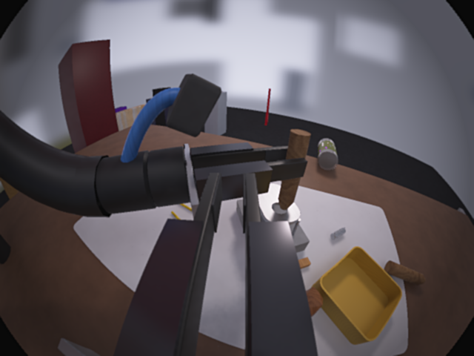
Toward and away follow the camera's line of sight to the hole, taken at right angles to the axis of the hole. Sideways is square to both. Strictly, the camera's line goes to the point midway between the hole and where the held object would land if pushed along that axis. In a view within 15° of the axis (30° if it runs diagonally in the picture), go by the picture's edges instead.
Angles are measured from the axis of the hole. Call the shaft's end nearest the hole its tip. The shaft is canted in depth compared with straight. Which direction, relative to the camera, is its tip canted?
Toward the camera
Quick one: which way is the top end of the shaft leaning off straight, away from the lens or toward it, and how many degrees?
Away from the lens, 2°
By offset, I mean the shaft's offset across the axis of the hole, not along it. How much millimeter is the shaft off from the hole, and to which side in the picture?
6 mm to the right
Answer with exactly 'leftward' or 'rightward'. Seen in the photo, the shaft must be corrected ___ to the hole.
leftward
